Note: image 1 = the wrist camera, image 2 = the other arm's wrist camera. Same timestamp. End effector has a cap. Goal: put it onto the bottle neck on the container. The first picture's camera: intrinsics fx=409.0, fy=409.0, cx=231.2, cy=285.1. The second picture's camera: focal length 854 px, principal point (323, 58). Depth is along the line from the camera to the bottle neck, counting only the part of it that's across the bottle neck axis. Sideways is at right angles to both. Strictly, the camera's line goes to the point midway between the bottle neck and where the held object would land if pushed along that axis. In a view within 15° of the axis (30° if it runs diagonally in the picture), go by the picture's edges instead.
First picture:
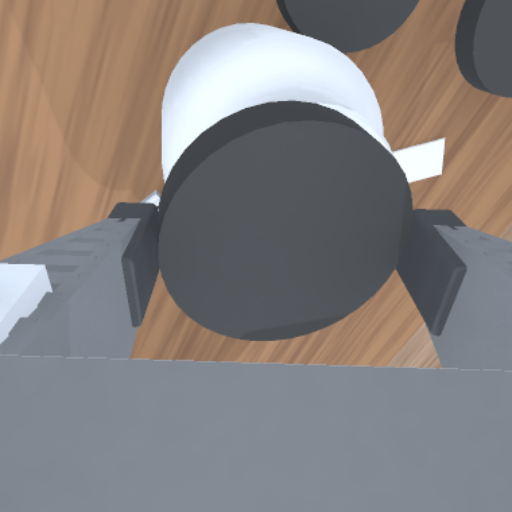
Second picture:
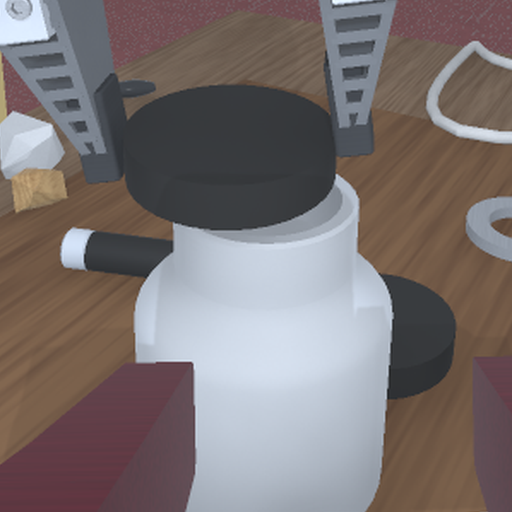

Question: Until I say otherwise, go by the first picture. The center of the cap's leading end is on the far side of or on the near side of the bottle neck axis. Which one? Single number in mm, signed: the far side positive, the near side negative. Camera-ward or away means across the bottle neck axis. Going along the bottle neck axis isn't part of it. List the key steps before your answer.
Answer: The first picture: leading end at (274, 222), bottle neck at (304, 208)
The second picture: leading end at (231, 171), bottle neck at (266, 196)
Let g be the gap along the axis, d the offset away from the first picture's camera, and s the offset to the right in the first picture
s ≈ -7.8 mm
In the first picture it looks -1.3 mm out along the axis: 0.51 g + 0.86 d + 0.06 s = -1.3
In the second picture it looks 6.4 mm out along the axis: 0.88 g - 0.43 d + 0.21 s = 6.4
Solving: g = 6.7 mm, d = -4.9 mm
So: -4.9
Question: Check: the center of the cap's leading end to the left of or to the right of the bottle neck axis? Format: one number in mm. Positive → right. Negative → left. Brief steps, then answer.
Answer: Leading end at (274, 222), bottle neck at (304, 208)
Gap along the axis ≈ 6.7 mm
Pushed straight on, it lands at (268, 210)
Its miss has a component of 32.0 px left
Scale that way ≈ 4.12 px/mm
Offset = 32.0 / 4.12 = 7.8 mm
So: -7.8
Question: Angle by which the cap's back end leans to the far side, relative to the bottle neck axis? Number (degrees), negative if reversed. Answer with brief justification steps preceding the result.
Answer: Leading end at (274, 222)
10 mm back along its center line: (285, 246)
If it were straight, that would be at (285, 243)
The difference has a component of 2.4 px to the far side
At about 3.9 px/mm, that's 2.4 / 3.9 = 0.6 mm
Its back end leans asin(0.6 / 10) = 3° that way, so its leading end points to the near side
So: 3
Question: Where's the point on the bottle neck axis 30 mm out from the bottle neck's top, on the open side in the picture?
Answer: (349, 274)
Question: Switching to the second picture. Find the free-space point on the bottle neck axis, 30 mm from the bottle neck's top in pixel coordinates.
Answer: (268, 89)
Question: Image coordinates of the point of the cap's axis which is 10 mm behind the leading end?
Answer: (231, 137)
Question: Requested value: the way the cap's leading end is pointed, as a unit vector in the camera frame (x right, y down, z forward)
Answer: [-0.04, 0.92, 0.39]
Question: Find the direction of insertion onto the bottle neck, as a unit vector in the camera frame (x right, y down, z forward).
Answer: [-0.04, 0.94, 0.33]
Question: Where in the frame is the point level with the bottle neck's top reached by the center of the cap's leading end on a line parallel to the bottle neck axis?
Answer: (231, 194)
